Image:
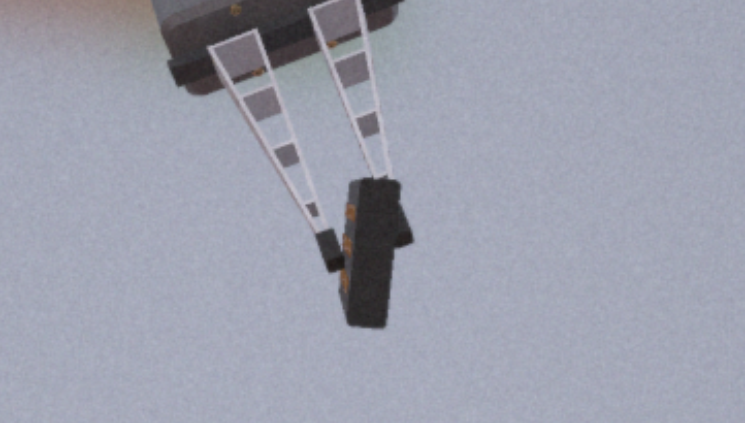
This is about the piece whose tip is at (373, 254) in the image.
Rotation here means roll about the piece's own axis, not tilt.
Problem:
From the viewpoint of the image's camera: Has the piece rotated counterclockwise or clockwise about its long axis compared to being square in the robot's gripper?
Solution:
clockwise
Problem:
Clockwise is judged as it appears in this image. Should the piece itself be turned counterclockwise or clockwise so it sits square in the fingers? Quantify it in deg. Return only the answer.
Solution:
25° counterclockwise
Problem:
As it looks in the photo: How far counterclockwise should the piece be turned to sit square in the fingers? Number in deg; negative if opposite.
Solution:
+25
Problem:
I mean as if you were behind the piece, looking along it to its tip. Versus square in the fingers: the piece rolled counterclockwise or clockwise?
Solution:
counterclockwise
